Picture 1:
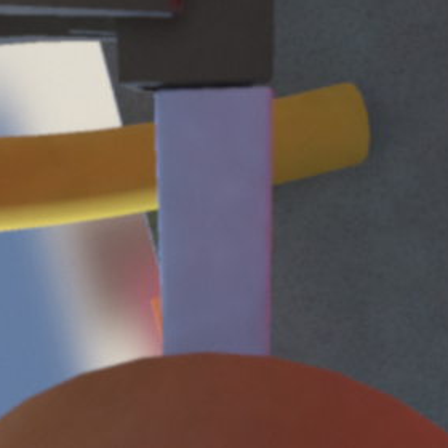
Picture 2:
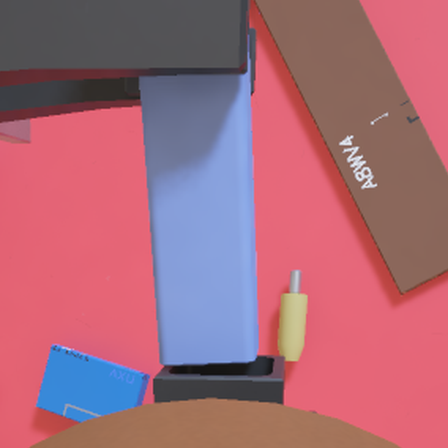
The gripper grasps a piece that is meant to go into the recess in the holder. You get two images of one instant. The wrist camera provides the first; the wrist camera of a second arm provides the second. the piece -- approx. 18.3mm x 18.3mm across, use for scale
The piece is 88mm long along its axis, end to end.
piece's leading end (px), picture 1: [213, 93]
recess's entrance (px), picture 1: [198, 87]
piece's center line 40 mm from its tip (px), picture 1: [216, 331]
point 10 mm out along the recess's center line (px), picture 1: [199, 149]
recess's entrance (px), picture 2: [223, 365]
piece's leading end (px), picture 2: [211, 356]
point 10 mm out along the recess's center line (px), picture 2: [223, 313]
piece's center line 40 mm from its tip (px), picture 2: [200, 139]
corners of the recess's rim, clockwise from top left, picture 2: [181, 355], [274, 356], [271, 376], [166, 374]
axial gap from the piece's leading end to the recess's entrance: 1.2 mm
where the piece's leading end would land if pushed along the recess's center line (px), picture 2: [211, 362]
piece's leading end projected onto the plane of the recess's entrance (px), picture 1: [213, 85]

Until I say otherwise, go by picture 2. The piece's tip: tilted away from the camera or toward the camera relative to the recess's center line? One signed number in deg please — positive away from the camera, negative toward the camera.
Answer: 0

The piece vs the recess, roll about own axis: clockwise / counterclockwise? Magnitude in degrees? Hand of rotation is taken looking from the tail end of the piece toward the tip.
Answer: 0 degrees

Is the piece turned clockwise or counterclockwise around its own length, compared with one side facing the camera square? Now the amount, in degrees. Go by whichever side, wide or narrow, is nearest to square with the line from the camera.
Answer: clockwise, 7 degrees

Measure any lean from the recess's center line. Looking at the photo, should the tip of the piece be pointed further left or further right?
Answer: It should be pointed further left.

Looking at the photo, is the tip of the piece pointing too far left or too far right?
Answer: It's pointing too far right.

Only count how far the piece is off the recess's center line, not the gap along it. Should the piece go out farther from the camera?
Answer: No

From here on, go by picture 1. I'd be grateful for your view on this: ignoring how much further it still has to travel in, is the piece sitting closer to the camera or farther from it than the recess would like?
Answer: closer

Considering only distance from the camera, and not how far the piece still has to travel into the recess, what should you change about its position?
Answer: Move it farther from the camera
